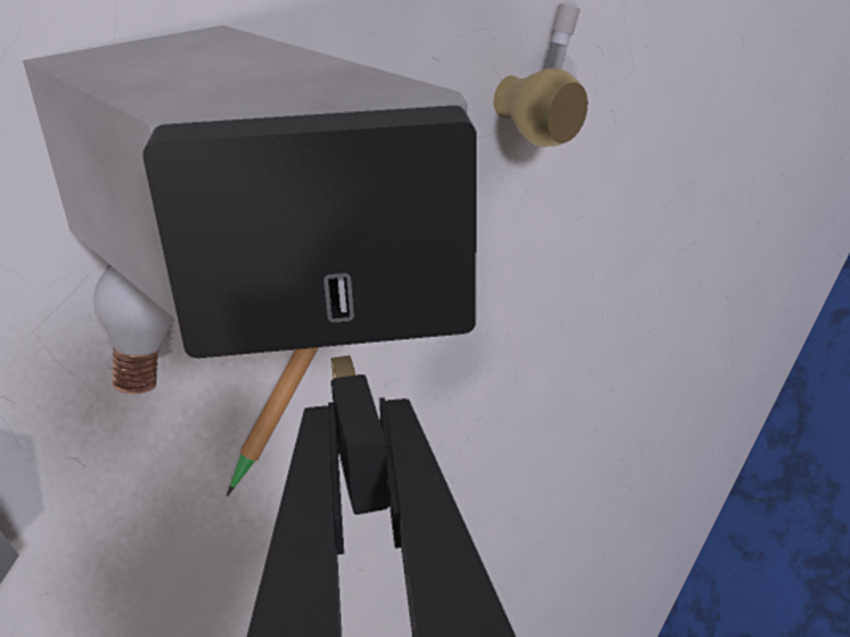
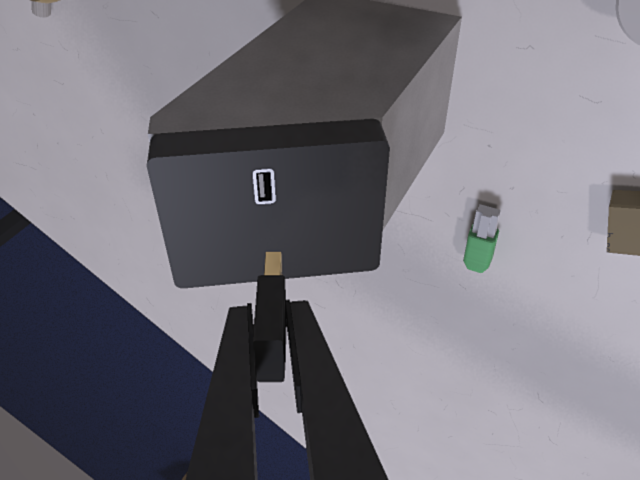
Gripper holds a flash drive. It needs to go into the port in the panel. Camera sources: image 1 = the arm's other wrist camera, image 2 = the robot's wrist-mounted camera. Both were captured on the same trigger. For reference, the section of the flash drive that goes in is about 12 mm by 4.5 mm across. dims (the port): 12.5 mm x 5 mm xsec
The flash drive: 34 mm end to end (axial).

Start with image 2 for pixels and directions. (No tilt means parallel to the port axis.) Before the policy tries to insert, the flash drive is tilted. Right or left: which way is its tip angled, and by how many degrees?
Right, 6 degrees
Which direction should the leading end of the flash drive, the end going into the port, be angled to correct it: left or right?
left
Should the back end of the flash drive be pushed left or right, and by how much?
Right, 6°
